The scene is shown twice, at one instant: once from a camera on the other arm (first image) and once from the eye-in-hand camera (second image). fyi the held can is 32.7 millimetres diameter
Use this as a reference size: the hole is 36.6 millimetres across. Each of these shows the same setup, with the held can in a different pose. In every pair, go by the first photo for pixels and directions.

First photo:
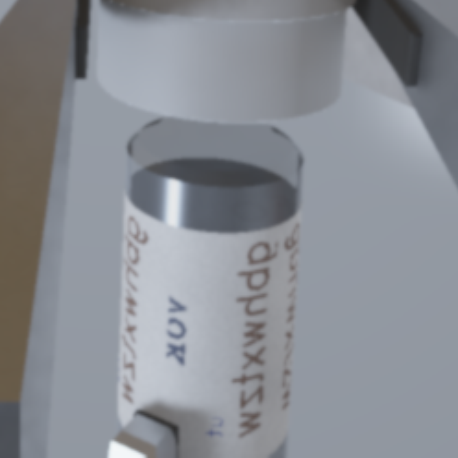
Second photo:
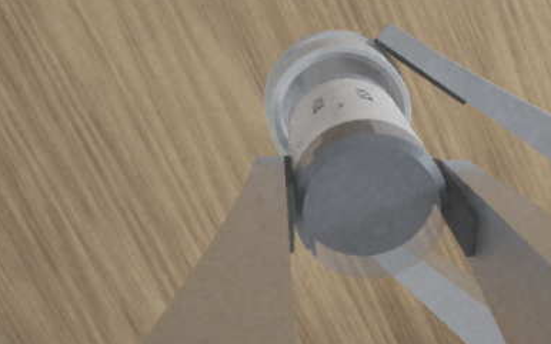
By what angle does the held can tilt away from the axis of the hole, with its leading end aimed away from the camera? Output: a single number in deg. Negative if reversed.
0.0
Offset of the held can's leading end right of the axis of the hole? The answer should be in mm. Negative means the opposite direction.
0.0
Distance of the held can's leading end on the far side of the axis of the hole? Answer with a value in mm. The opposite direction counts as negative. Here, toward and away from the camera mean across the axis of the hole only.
0.0
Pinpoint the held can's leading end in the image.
[215, 139]
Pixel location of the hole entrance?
[217, 80]
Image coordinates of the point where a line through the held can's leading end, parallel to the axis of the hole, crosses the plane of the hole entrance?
[217, 80]

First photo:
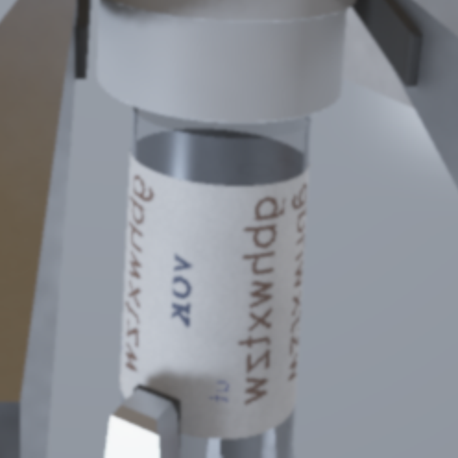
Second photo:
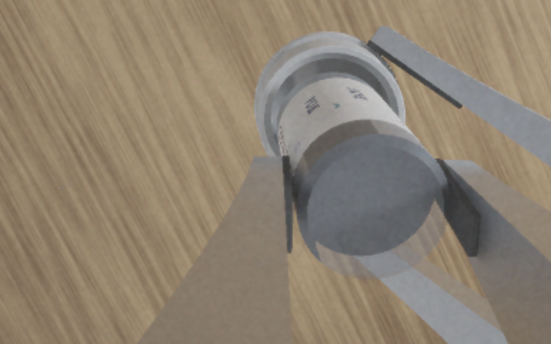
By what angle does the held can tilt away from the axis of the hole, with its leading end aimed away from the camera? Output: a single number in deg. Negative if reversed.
4.0
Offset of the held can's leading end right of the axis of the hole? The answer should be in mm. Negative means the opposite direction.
0.9
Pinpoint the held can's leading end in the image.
[221, 100]
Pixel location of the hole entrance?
[217, 80]
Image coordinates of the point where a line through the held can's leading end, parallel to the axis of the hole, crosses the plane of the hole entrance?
[222, 80]

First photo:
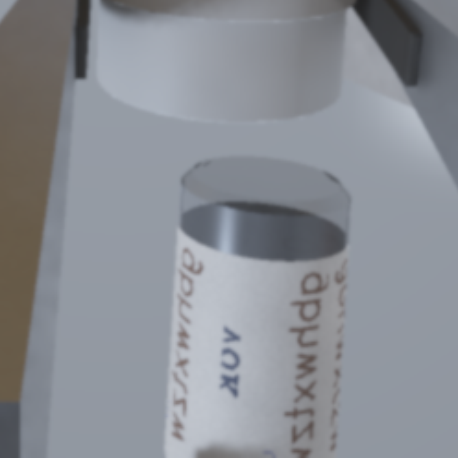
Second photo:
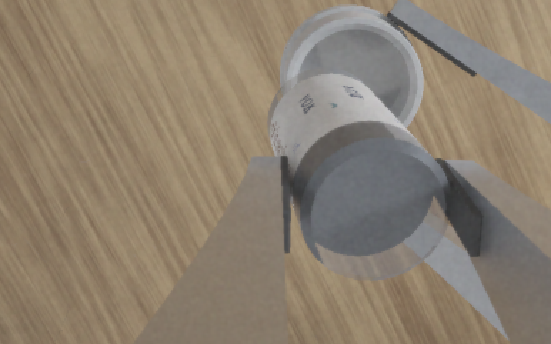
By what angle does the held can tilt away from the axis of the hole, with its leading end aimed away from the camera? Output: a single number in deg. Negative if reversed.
7.0
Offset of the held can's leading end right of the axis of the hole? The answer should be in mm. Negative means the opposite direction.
9.8
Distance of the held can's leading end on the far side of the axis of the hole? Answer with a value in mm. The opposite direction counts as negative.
8.2
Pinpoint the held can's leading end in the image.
[265, 176]
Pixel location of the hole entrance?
[217, 80]
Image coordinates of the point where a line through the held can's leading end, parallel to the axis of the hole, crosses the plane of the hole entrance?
[271, 71]
